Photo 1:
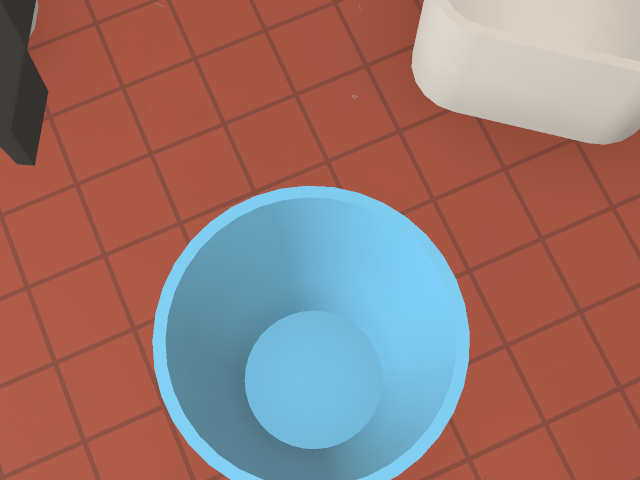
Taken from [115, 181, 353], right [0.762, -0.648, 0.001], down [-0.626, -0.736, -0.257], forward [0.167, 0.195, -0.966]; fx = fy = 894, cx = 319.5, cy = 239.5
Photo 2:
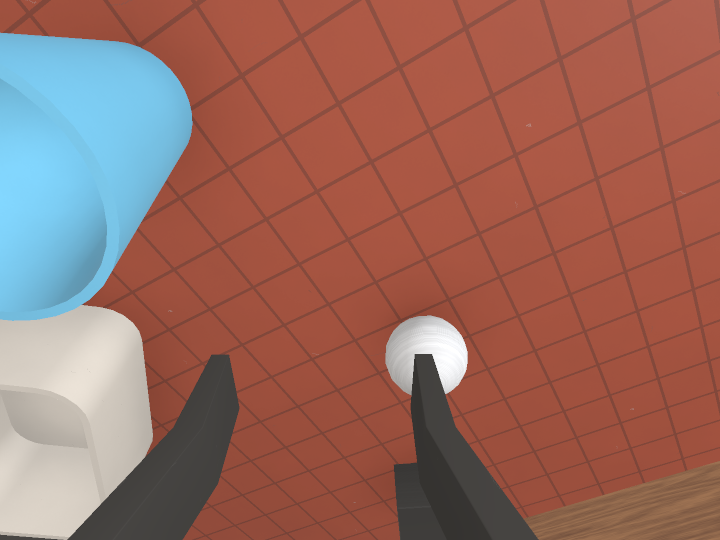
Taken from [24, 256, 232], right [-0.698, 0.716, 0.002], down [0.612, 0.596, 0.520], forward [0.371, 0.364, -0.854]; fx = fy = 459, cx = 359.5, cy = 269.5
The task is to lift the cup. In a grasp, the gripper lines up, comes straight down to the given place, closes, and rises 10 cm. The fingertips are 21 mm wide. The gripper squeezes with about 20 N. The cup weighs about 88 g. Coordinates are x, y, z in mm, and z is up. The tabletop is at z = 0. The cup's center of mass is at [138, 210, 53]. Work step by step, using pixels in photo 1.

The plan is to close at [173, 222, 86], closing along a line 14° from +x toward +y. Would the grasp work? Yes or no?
Open fingertips: [330, 309] and [420, 184]
Their height above the table: 86 mm
Way in: clear.
The fingers overlap it by 26 mm from their tips.
Width at the pads: 8 mm
Once gripped, the pads press on it about 10° from head-on.
Weight: about 88 g
Center of mass: [312, 362], 40 mm horizontally from the middle of where it's gripped
The pads can hold that.
Answer: Yes
